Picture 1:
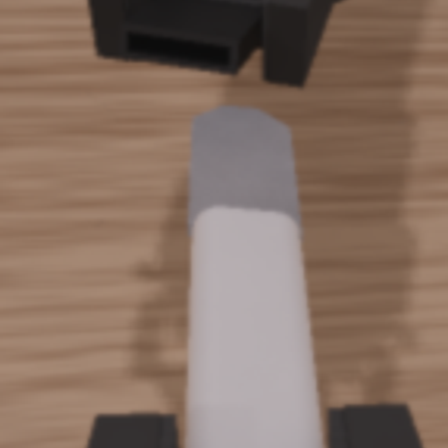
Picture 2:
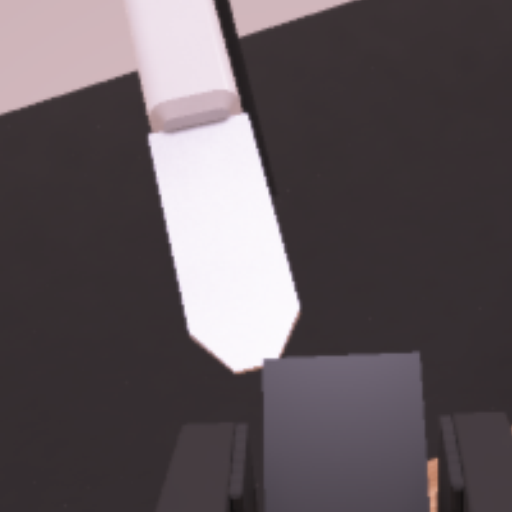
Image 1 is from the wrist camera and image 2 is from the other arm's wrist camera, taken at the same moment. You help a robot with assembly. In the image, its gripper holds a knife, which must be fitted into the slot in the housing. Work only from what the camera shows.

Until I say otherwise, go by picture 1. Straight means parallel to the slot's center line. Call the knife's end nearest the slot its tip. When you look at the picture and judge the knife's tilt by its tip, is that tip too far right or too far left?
The tip is too far left.

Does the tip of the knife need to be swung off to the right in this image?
Yes.

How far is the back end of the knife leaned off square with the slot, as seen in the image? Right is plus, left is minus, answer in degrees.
10.6°

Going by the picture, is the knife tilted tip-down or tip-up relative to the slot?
tip-up

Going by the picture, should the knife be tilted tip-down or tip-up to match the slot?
tip-down

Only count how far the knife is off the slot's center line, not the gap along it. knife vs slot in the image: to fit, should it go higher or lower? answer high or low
high

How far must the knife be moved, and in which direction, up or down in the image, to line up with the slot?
9.0 mm up

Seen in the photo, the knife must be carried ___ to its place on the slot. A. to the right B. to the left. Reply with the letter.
B

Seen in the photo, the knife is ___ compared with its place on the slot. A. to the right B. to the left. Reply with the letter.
A
